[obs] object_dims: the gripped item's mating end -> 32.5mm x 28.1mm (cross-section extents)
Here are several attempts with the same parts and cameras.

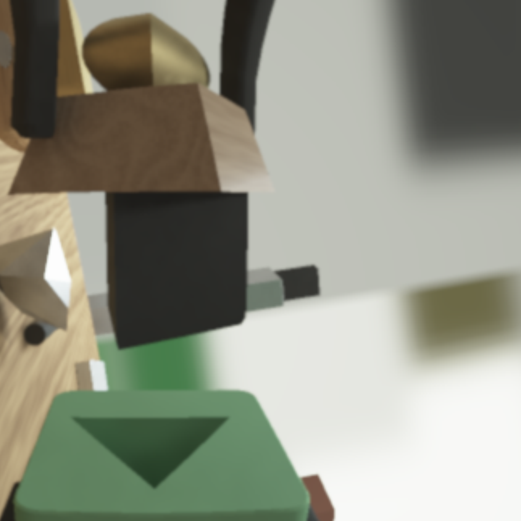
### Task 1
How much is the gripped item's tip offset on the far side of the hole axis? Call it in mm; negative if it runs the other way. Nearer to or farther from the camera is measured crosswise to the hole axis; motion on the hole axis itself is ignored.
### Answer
-6
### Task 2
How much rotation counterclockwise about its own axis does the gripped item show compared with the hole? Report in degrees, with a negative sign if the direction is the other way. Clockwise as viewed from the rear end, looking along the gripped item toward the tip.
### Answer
-24
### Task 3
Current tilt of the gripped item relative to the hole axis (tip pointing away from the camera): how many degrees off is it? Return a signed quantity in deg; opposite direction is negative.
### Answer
0
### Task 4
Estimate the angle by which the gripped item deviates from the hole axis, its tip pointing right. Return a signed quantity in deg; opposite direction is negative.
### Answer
0

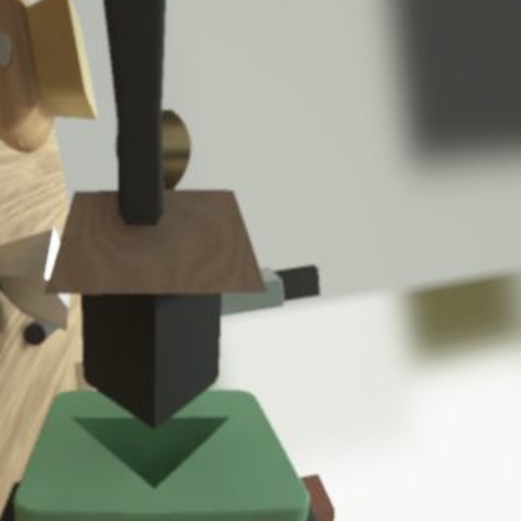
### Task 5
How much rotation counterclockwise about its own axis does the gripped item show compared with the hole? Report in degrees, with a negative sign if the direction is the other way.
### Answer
0
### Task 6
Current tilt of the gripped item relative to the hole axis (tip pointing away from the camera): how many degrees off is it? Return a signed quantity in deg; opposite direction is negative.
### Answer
0
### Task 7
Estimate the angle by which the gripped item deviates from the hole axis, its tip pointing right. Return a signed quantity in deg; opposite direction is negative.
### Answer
0

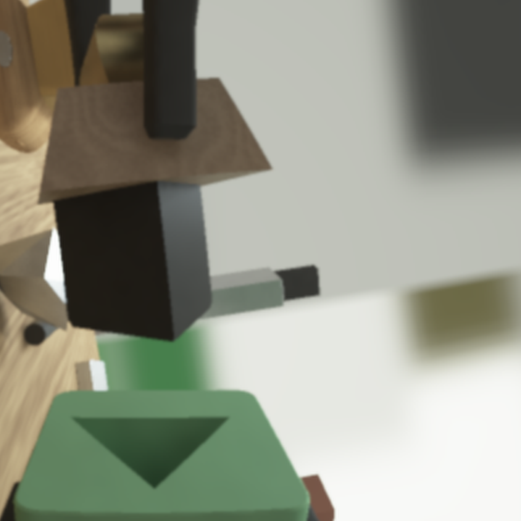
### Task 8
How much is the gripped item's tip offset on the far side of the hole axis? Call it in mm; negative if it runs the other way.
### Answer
-7
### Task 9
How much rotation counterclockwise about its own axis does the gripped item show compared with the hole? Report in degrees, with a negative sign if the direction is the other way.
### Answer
11
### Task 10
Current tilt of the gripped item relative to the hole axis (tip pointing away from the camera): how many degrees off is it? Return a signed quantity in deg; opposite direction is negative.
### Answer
-3
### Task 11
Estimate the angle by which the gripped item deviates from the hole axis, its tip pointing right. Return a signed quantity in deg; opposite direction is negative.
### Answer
6

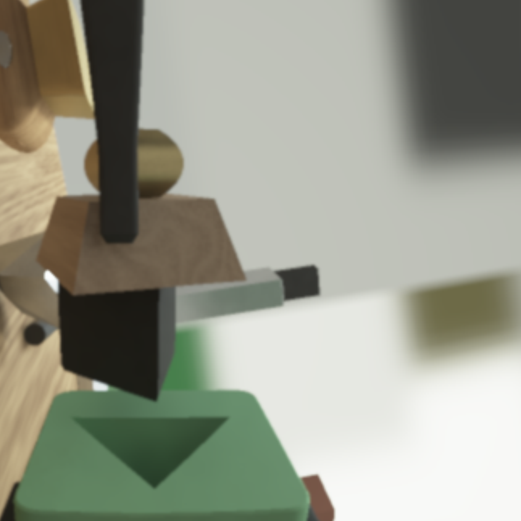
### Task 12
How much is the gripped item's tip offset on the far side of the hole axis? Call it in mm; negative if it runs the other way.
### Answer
19
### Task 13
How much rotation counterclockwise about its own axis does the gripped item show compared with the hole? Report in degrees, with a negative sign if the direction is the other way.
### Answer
20
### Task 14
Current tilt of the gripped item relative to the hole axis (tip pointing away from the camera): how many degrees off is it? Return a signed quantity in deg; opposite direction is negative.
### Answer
2
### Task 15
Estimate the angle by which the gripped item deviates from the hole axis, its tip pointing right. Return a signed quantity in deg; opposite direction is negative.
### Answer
0

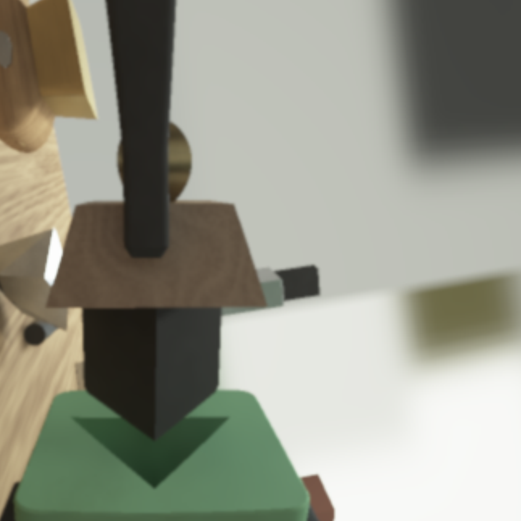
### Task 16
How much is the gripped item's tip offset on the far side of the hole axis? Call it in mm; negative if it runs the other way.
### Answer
0
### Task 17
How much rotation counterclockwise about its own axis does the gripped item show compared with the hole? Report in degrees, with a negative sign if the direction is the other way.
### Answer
0
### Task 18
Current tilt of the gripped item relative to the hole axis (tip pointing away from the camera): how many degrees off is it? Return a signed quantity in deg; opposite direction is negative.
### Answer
0
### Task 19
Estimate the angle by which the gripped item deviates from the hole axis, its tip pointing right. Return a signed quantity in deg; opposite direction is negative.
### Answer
0

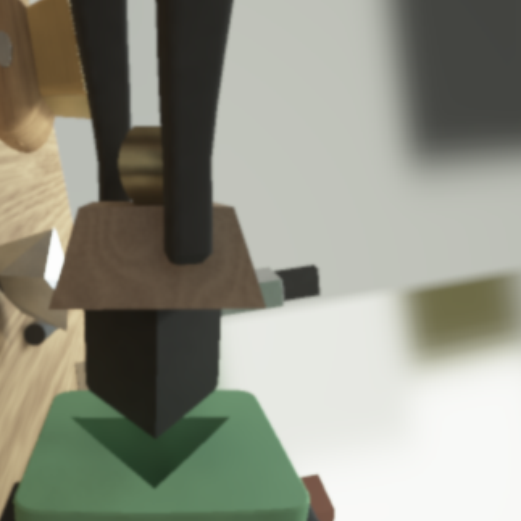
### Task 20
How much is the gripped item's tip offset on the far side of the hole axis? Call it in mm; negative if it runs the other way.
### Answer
2
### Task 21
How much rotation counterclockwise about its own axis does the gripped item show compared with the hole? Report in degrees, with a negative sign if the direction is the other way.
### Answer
0
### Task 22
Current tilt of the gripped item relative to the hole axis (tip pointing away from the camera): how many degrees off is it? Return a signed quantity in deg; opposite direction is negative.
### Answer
1
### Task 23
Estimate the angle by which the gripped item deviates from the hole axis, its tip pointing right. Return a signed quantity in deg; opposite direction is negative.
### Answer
0

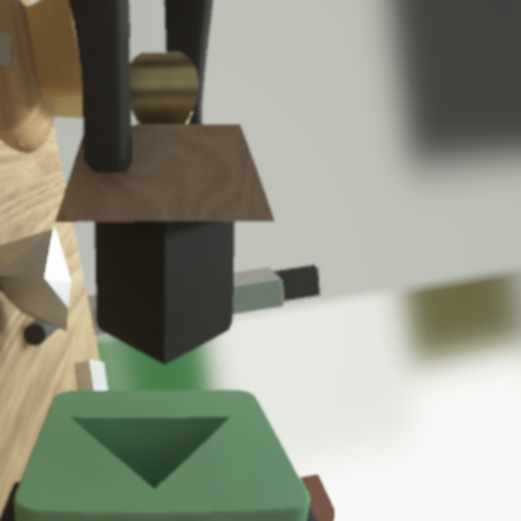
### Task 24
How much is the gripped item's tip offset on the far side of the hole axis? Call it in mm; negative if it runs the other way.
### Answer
3
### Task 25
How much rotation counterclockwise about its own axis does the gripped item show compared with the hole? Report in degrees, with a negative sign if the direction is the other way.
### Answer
-3
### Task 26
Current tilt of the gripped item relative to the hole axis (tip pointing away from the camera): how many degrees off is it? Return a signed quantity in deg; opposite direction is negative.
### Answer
0
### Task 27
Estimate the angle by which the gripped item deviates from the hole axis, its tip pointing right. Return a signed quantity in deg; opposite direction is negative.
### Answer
0

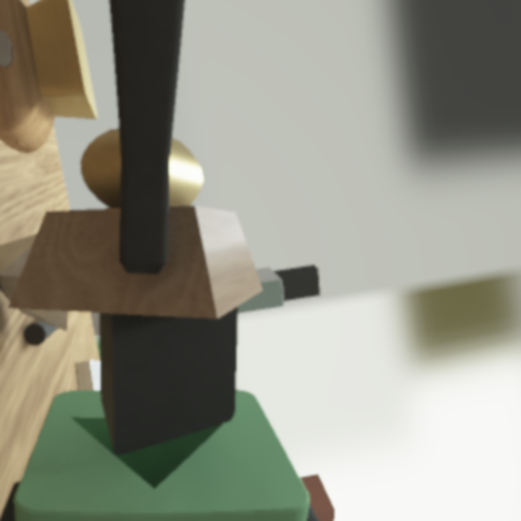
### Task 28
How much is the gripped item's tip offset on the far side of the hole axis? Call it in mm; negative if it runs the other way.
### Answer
-7
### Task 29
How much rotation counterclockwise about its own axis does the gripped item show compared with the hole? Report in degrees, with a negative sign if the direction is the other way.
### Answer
-22
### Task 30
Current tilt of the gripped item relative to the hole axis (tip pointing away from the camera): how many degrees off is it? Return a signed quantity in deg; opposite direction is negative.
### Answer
-4
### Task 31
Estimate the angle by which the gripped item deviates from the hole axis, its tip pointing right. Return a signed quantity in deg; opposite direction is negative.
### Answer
0
